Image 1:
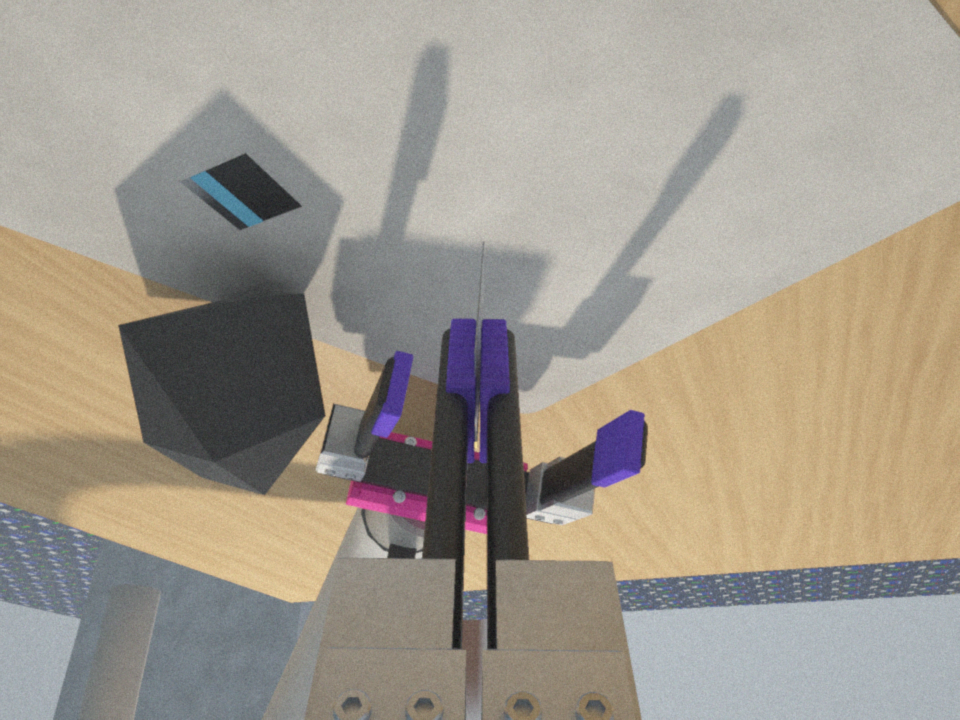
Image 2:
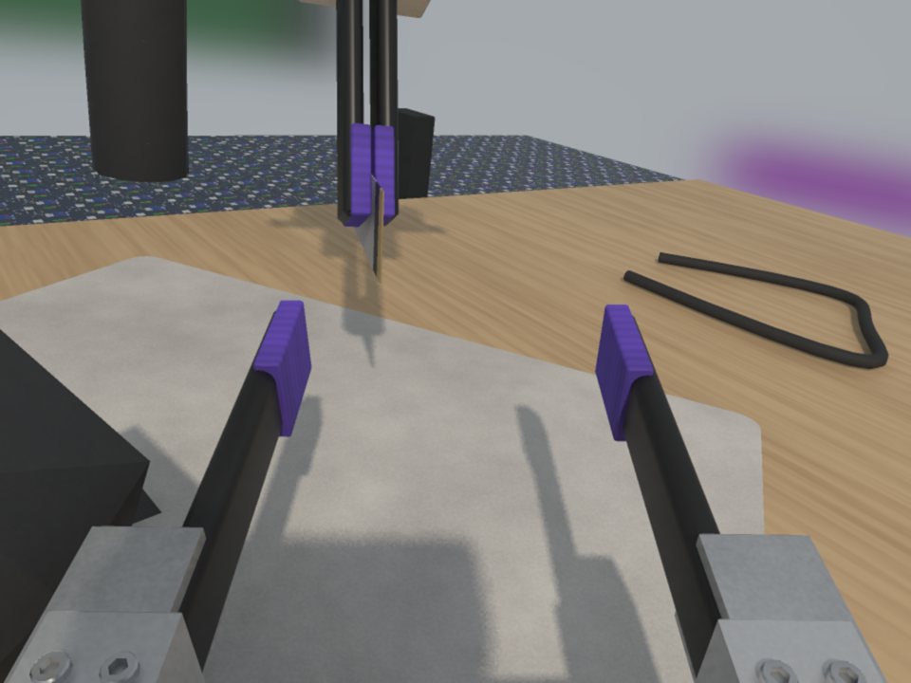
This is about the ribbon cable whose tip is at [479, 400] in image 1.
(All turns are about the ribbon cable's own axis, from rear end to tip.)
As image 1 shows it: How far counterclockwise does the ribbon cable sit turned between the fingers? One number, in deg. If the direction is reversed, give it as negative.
-3

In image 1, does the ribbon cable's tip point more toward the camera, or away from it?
away

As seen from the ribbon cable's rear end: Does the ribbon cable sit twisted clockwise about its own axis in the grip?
yes

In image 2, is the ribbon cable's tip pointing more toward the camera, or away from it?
toward

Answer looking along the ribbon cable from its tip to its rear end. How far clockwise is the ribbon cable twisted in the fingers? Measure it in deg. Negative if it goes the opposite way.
-3
